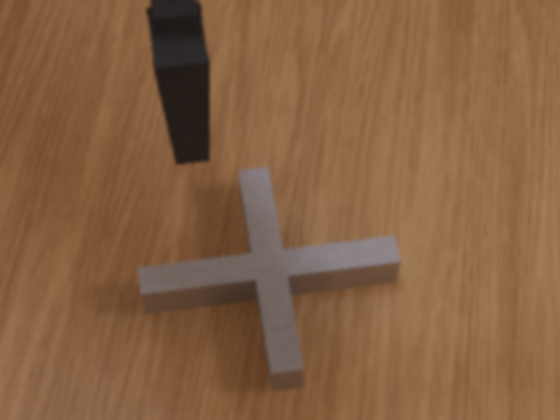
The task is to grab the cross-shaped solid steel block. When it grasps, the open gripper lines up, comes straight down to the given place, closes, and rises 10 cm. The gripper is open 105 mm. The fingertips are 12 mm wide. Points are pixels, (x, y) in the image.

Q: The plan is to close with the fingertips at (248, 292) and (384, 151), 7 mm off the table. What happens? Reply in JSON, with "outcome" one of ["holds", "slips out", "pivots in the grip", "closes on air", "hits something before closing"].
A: {"outcome": "hits something before closing"}
